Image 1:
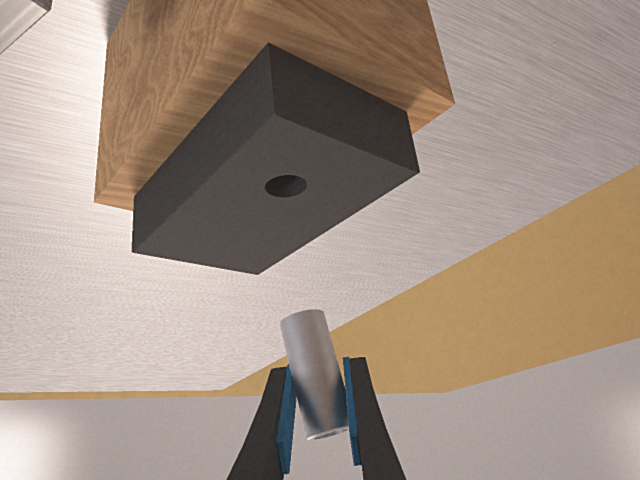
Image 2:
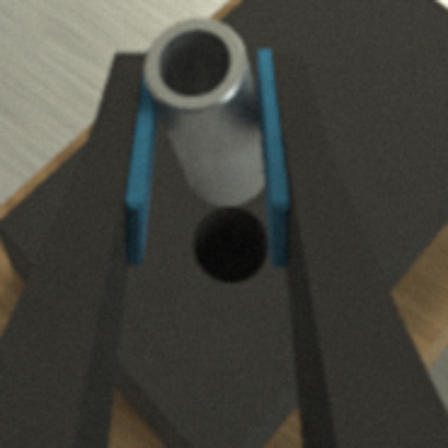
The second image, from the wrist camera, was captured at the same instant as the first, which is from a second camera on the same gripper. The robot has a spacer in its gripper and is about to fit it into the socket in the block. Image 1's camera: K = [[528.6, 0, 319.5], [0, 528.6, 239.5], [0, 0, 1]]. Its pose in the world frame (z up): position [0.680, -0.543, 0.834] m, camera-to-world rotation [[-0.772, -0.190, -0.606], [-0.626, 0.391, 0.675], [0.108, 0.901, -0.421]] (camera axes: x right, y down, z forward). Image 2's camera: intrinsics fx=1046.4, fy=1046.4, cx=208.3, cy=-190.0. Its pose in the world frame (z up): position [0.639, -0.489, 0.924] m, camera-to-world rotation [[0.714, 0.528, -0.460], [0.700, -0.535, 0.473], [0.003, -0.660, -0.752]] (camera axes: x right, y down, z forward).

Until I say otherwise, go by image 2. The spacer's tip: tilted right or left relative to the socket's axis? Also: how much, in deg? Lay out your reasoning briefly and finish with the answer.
Tip at [228, 162]
20 mm back along its center line: [204, 90]
If it were straight, that would be at [231, 88]
The difference has a component of 27.1 px left
At about 9.08 px/mm, that's 27.1 / 9.08 = 3.0 mm
Its tail end leans asin(3.0 / 20) = 9° that way, so its tip points right
Final answer: Right, 9°
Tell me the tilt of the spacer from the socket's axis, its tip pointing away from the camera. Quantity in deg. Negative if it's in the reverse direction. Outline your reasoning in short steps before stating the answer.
Tip at [228, 162]
20 mm back along its center line: [204, 90]
If it were straight, that would be at [231, 88]
The difference has a component of 3.2 px closer to the camera
At about 8.42 px/mm, that's 3.2 / 8.42 = 0.4 mm
Its tail end leans asin(0.4 / 20) = 1° that way, so its tip points farther from the camera
Final answer: +1
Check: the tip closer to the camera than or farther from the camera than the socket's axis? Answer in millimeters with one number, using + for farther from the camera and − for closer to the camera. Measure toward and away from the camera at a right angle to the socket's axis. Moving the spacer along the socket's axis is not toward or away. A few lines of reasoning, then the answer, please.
Image 2: tip at [228, 162], socket at [230, 244]
Image 1: tip at [301, 318], socket at [286, 186]
Let g be the gap along the axis, d the offset away from image 2's camera, and s the offset to the right in image 2
s ≈ -0.9 mm
In image 2 it looks 9.4 mm out along the axis: 0.32 g + 0.95 d + 0.01 s = 9.4
In image 1 it looks 31.2 mm out along the axis: 0.86 g + 0.51 d + 0.02 s = 31.2
Solving: g = 38.0 mm, d = -2.9 mm
Final answer: -2.9
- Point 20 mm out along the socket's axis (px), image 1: [292, 253]
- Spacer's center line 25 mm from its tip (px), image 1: [329, 426]
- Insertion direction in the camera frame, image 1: [-0.11, -0.90, 0.42]
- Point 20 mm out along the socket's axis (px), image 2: [233, 194]
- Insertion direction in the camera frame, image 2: [0.00, 0.66, 0.75]
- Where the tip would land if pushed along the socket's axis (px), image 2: [223, 264]
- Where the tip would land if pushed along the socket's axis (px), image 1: [288, 180]
